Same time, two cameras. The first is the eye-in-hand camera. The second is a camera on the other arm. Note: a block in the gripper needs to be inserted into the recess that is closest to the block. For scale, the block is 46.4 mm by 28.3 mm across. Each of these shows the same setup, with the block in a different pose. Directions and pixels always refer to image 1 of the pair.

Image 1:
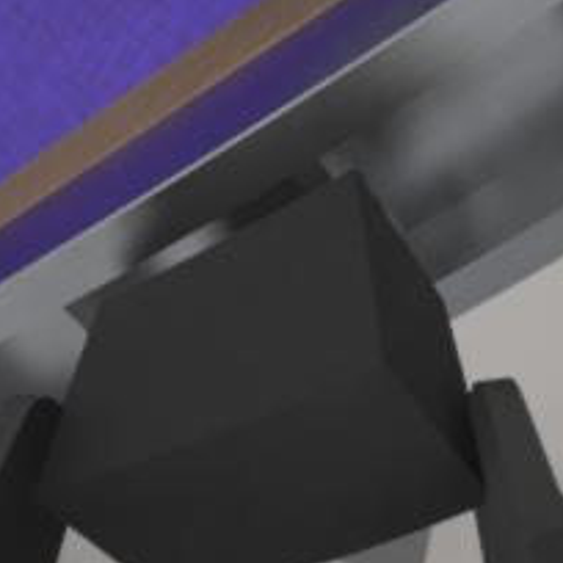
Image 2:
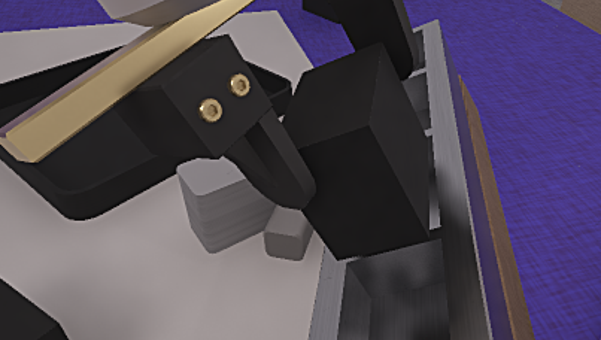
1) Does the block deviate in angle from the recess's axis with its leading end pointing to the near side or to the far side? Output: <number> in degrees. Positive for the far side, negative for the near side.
-1

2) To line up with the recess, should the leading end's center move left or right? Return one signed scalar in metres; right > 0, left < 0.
-0.007

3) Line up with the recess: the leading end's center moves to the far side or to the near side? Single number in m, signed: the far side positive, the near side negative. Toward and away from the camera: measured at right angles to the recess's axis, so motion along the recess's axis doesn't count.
0.006

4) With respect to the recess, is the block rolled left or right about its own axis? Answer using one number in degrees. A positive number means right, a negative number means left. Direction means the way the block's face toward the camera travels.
2

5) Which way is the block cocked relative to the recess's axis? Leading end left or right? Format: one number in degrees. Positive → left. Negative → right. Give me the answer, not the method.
1
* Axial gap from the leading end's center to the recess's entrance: 0.006 m

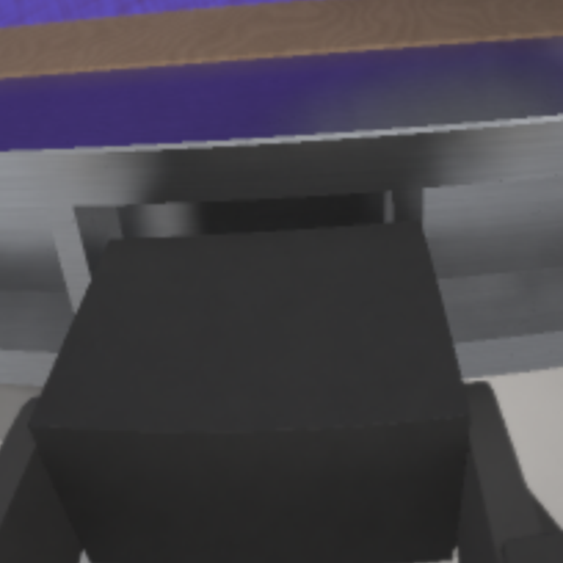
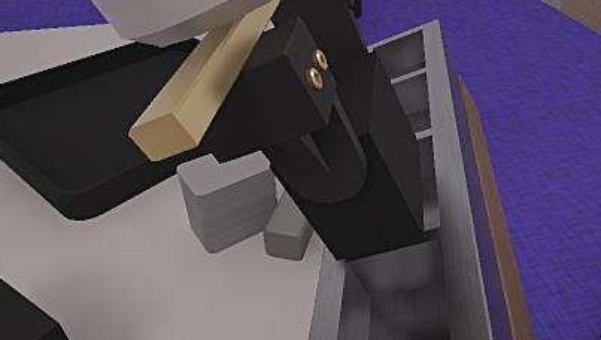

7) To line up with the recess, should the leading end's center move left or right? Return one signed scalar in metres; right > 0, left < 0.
-0.006

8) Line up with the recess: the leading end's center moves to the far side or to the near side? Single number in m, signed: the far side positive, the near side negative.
-0.003

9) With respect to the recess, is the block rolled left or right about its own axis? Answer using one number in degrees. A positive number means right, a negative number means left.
0

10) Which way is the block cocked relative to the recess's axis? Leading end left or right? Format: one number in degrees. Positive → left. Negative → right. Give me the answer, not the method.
1
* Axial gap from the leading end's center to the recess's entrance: 0.002 m

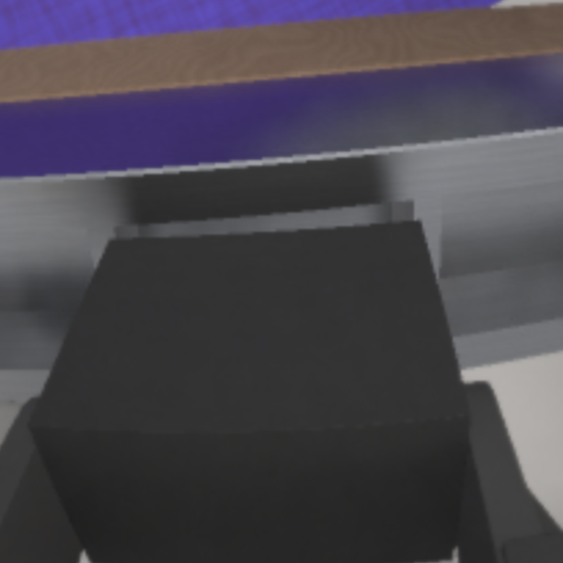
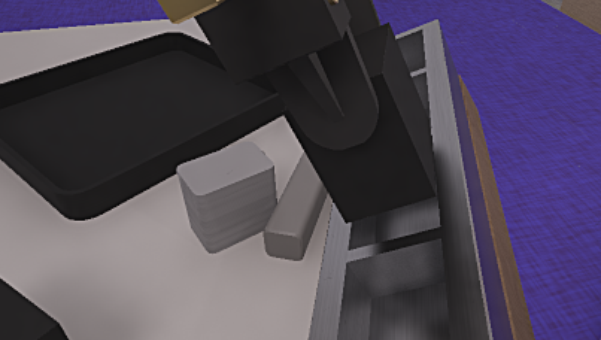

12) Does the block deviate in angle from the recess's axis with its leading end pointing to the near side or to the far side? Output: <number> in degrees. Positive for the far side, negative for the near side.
-1

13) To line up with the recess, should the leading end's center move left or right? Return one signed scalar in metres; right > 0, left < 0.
0.000

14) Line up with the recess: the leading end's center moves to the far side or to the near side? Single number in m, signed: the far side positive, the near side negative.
0.003

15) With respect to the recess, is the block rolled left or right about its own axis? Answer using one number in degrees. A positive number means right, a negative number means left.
-1

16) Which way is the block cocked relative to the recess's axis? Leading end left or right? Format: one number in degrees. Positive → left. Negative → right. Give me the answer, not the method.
-5
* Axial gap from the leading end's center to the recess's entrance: 0.008 m
